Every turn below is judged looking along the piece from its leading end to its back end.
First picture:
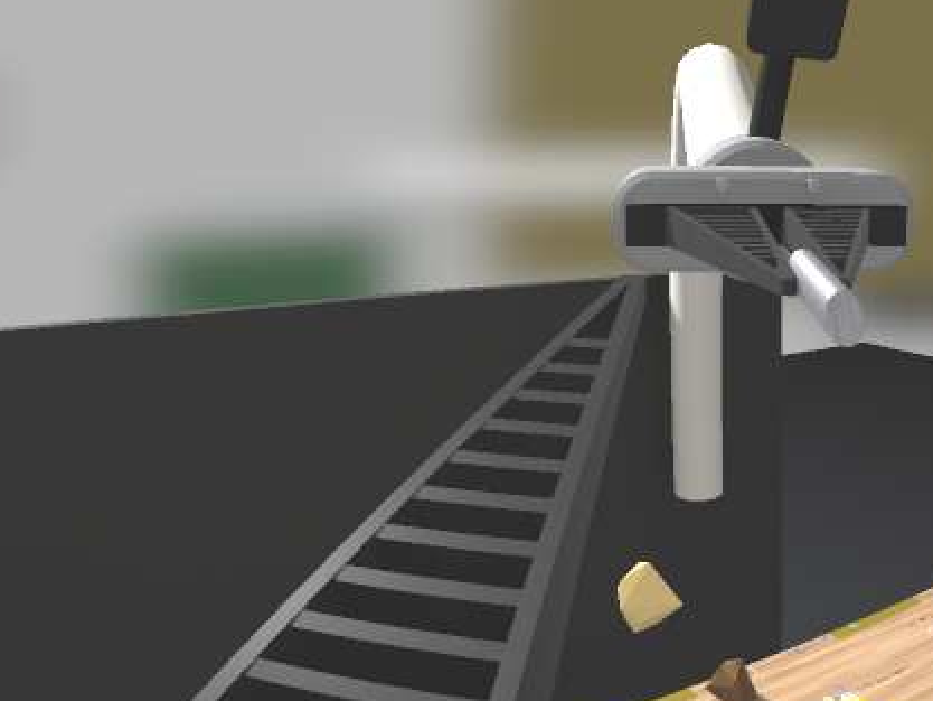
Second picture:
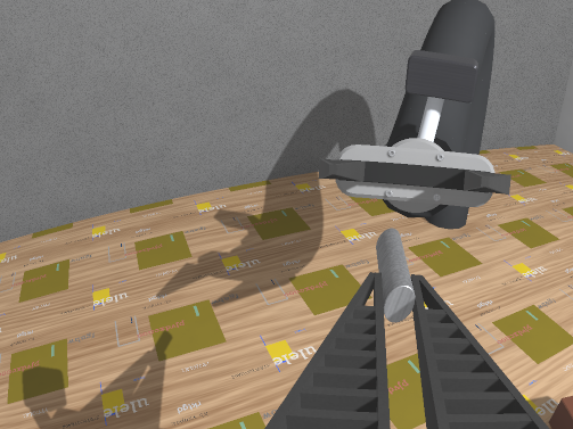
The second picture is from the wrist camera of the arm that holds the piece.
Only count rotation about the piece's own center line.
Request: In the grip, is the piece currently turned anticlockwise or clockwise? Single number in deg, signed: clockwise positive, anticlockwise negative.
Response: -14
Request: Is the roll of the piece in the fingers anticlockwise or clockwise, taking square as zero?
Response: anticlockwise
